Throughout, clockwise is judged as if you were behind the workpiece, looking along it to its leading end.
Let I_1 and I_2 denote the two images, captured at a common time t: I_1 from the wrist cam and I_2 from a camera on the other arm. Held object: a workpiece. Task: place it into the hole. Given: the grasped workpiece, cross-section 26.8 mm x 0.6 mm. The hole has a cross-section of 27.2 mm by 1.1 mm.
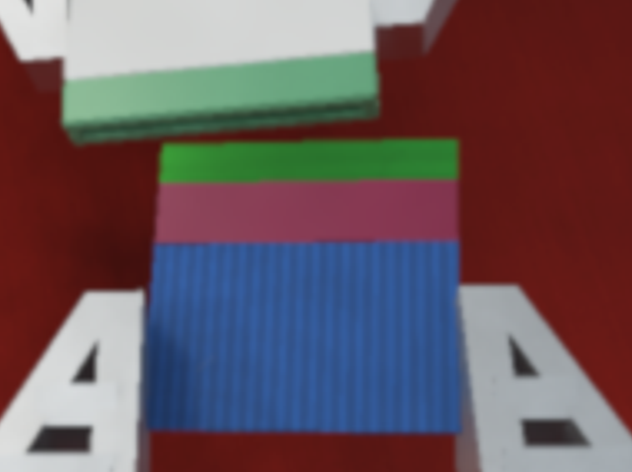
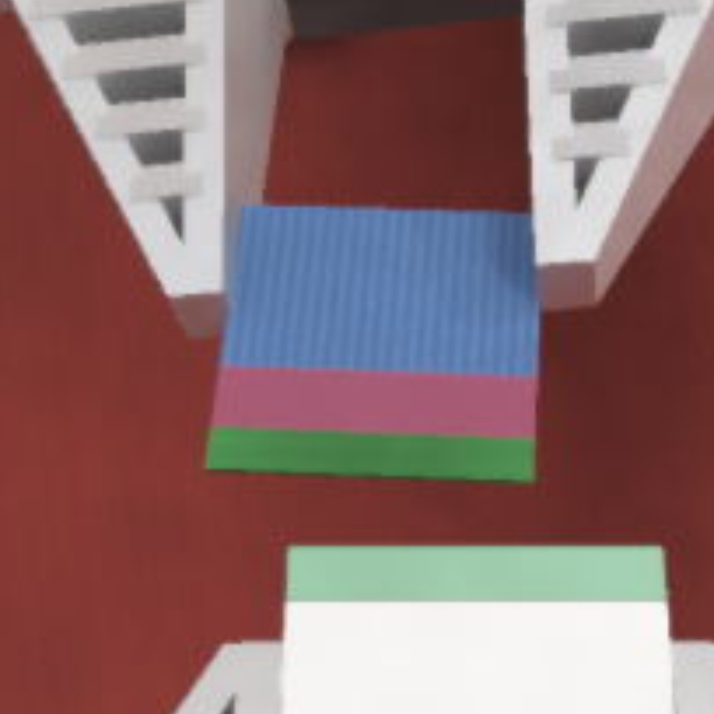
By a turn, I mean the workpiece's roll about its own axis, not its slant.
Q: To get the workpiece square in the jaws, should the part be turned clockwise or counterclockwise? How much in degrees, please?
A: Clockwise, 6°

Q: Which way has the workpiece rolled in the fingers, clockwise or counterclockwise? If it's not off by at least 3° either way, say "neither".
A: Counterclockwise

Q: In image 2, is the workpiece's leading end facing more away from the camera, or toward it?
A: Toward
